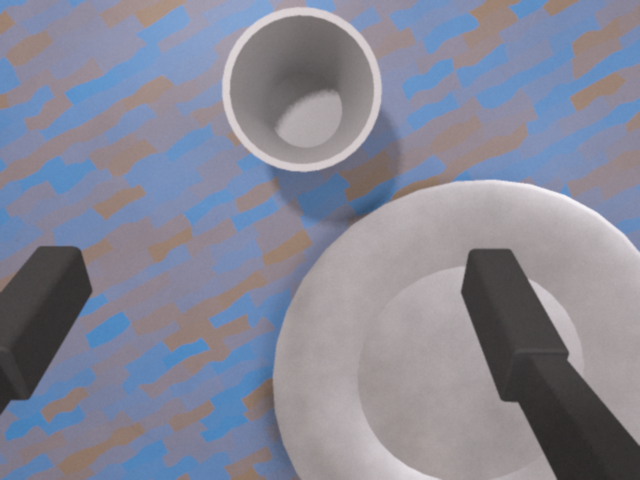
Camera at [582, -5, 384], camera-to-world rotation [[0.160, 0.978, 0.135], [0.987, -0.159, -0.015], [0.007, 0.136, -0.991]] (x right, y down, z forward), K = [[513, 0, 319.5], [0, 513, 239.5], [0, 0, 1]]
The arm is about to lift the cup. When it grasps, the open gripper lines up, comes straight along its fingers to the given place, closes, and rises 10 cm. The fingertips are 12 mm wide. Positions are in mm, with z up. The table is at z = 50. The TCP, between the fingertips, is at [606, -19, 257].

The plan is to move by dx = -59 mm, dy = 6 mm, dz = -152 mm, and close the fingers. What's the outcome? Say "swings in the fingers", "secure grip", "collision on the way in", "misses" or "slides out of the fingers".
secure grip

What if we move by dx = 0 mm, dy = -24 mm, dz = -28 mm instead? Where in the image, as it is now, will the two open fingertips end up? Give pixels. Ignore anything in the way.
[51, 264] and [360, 266]

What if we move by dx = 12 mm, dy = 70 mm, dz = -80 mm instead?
[350, 233] and [583, 235]
